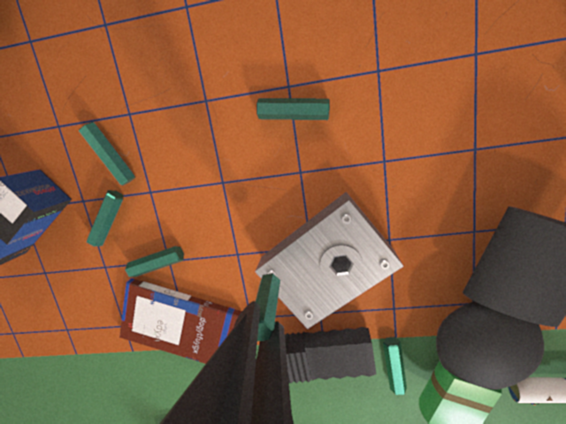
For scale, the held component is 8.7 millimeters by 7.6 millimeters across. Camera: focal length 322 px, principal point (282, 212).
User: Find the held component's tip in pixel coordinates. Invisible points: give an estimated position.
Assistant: (270, 281)

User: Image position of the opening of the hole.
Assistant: (341, 265)

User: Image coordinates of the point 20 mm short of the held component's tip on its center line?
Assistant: (264, 312)

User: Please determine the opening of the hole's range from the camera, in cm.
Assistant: 14.3 cm

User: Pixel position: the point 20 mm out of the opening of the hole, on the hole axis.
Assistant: (344, 289)

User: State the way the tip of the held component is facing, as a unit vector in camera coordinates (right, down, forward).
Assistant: [0.07, -0.33, 0.94]

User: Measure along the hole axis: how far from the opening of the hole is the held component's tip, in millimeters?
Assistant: 14 mm

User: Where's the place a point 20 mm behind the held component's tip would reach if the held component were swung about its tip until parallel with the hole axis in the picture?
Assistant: (261, 309)

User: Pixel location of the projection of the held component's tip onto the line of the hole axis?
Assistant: (343, 280)

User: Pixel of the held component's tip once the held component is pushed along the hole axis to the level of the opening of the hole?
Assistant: (274, 266)

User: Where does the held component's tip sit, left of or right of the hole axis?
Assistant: Left

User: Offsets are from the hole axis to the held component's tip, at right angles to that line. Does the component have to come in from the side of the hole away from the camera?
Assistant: Yes

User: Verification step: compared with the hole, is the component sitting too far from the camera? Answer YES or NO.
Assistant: YES

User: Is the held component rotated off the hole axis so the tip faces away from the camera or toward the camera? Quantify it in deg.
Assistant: 2° toward

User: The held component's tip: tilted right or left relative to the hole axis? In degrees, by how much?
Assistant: 3° left

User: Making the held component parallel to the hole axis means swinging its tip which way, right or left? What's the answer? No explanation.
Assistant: Right
